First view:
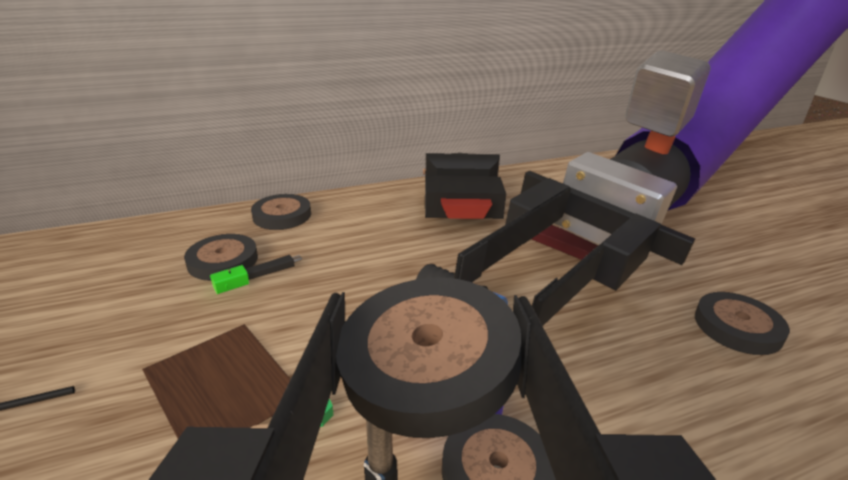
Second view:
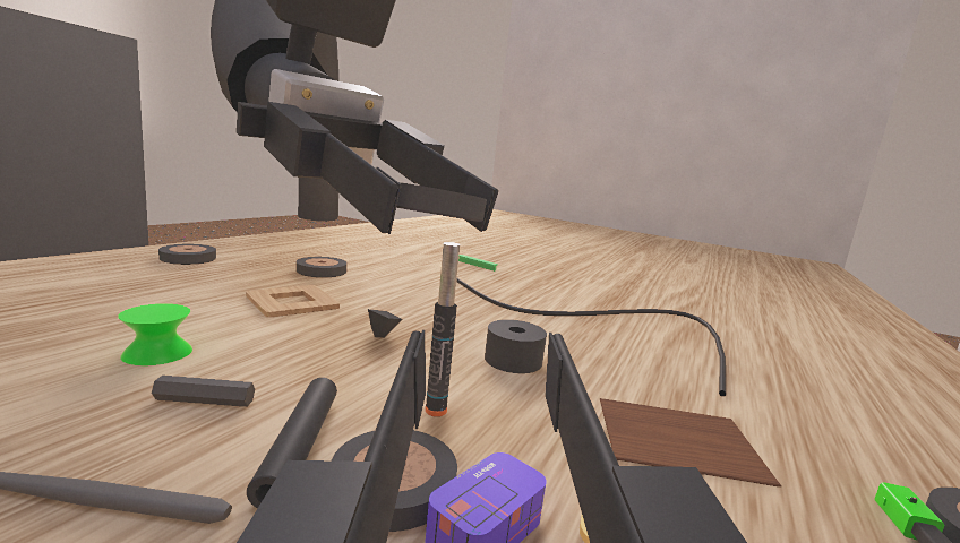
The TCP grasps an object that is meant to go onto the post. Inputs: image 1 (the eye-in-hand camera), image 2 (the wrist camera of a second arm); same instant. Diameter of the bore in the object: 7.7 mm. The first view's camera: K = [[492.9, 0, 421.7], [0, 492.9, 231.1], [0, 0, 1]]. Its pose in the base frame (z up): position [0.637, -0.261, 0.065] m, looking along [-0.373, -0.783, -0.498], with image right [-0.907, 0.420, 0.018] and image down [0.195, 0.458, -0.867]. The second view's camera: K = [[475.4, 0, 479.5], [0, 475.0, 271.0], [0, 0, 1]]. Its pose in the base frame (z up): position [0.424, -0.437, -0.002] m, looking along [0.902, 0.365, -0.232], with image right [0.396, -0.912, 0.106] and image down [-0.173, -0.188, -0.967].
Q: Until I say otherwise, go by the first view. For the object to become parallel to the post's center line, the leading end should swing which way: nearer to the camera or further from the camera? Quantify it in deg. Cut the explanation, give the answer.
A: nearer, 2.5°
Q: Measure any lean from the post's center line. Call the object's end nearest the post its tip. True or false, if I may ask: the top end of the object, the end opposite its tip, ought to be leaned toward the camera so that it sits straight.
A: False
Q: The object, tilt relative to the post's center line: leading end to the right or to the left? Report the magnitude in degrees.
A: right, 7.5°
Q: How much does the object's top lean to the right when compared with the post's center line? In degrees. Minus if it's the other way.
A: -7.5
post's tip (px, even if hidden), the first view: (378, 398)
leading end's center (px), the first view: (431, 361)
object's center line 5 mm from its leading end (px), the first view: (429, 347)
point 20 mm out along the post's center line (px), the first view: (376, 341)
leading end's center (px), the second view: (428, 212)
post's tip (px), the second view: (451, 244)
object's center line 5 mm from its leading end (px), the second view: (430, 200)
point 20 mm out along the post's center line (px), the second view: (456, 197)
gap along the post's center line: 13.5 mm
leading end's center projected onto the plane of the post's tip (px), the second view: (425, 245)
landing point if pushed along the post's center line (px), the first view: (429, 398)
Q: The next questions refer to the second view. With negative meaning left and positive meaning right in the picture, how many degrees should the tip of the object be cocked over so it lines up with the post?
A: 4.1°
